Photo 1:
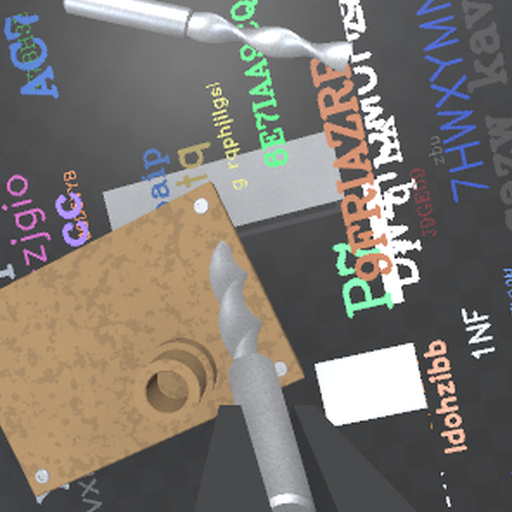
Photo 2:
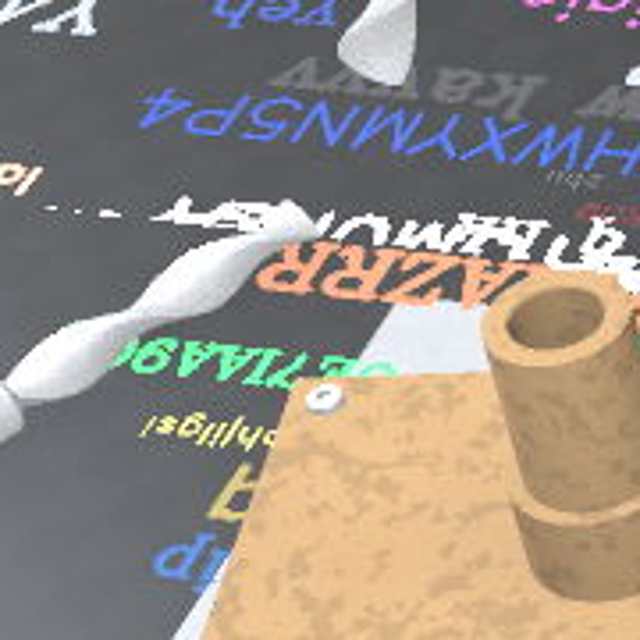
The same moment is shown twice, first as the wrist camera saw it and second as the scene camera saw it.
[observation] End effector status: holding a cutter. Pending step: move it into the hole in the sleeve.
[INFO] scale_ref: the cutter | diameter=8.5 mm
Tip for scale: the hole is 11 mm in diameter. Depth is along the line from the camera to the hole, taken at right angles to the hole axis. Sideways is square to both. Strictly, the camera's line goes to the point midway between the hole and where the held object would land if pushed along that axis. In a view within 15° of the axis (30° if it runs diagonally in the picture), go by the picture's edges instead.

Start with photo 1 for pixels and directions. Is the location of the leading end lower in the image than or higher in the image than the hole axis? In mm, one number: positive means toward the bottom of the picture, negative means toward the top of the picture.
-35.0

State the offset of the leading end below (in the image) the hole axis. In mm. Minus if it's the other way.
-35.0

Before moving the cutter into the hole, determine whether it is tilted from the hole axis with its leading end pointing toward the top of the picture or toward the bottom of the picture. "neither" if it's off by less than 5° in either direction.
up

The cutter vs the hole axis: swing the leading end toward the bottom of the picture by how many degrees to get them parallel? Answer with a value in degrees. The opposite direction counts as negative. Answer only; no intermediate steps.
25

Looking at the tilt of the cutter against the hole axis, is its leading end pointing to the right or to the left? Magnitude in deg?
9° left

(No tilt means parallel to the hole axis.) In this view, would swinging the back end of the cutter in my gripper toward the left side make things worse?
No
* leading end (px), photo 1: [224, 257]
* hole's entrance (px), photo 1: [166, 392]
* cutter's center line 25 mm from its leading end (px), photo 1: [236, 309]
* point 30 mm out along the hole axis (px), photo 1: [150, 414]
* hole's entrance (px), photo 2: [556, 316]
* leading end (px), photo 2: [370, 66]
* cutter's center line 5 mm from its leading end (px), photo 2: [380, 36]
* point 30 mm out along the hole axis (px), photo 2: [500, 108]
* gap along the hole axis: 15.4 mm
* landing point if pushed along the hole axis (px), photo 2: [400, 168]
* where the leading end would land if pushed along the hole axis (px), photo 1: [227, 256]
